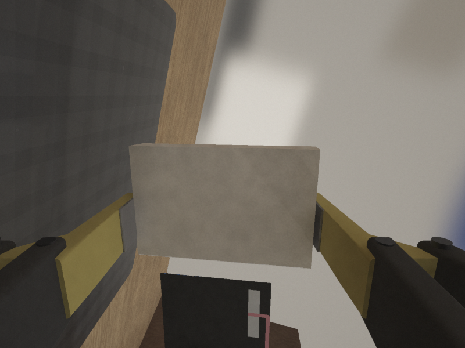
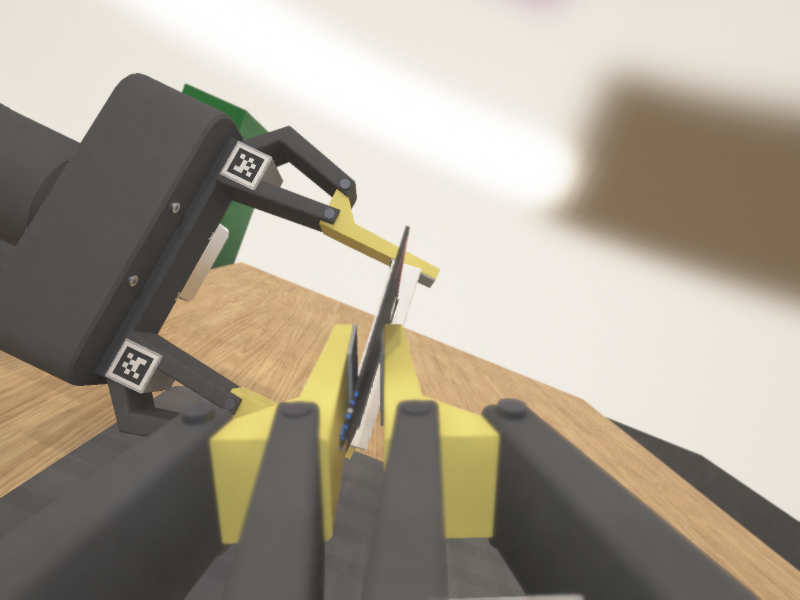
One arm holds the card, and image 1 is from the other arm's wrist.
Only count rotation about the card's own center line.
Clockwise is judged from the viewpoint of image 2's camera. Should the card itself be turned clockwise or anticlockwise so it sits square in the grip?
Anticlockwise
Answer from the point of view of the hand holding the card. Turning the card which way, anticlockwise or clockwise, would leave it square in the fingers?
Anticlockwise
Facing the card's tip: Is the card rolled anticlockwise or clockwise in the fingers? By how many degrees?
18 deg anticlockwise
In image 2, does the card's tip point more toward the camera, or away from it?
Away
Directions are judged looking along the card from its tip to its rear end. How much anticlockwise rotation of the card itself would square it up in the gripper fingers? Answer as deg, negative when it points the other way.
-18
